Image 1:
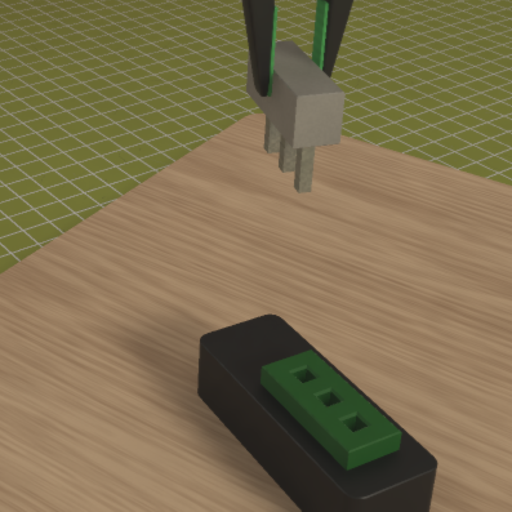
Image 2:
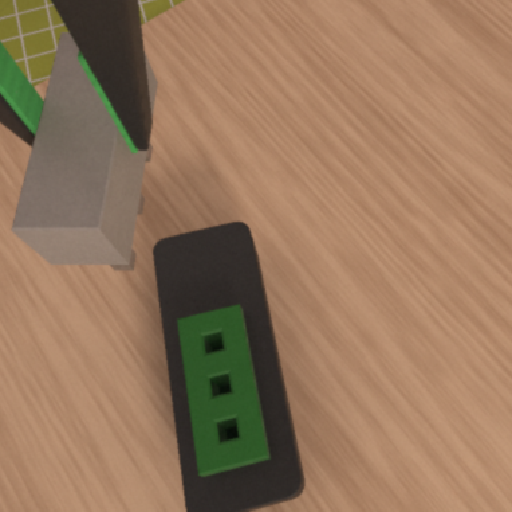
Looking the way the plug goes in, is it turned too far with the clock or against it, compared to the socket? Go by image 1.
With it

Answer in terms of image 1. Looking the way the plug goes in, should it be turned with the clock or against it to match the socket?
Against it

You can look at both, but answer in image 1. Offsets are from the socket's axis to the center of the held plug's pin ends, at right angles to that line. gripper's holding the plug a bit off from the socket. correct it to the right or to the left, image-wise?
to the right

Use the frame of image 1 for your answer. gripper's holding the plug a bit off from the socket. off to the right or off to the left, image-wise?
to the left

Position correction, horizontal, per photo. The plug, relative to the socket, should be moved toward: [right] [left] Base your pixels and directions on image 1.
Right

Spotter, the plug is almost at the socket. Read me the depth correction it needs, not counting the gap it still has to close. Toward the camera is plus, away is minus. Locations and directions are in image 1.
+18.3 mm

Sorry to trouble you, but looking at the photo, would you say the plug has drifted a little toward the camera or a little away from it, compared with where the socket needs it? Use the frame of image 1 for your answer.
away
